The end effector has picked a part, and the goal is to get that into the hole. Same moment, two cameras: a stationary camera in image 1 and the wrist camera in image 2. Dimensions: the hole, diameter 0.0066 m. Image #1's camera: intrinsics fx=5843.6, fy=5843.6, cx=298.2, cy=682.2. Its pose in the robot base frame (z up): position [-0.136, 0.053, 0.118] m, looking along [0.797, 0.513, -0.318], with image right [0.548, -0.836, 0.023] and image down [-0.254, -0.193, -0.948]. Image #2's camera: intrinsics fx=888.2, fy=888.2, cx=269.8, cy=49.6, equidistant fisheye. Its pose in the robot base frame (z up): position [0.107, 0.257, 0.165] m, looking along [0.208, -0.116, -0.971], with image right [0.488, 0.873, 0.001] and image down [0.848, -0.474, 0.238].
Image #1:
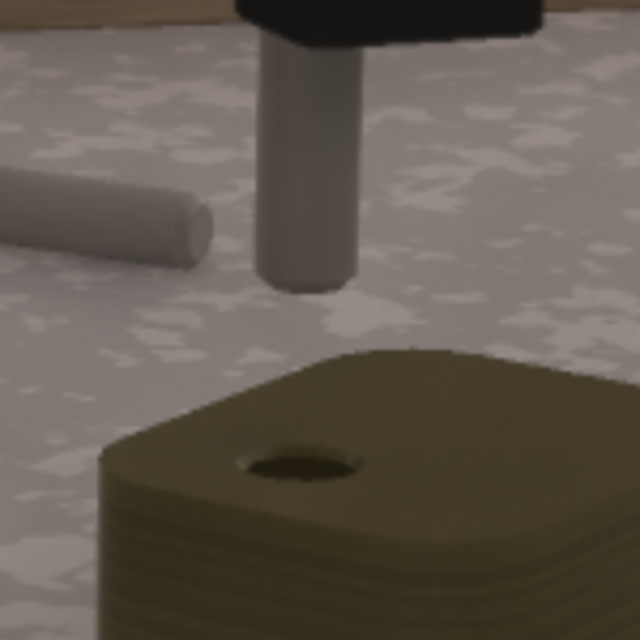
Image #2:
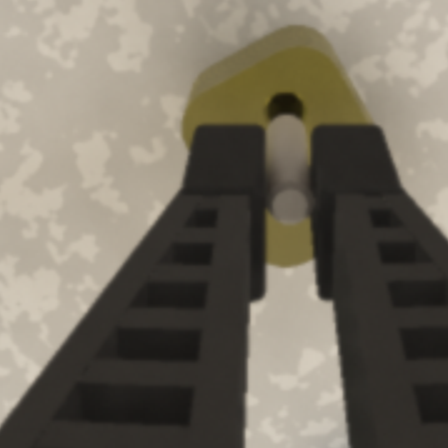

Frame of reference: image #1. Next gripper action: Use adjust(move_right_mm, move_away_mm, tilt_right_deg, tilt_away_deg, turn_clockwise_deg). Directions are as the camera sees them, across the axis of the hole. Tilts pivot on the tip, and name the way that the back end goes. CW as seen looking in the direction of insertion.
adjust(0.0, 0.0, 0, 0, 0)
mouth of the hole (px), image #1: [300, 462]
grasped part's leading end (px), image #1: [305, 284]
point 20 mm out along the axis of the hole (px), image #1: [308, 139]
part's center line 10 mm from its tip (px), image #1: [309, 121]
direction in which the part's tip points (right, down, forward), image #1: [-0.02, 0.95, 0.32]
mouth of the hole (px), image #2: [285, 111]
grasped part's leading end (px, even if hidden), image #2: [286, 131]
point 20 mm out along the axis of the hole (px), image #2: [287, 150]
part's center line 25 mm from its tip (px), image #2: [289, 191]
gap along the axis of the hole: 11 mm
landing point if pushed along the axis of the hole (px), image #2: [285, 111]
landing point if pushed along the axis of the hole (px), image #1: [301, 463]
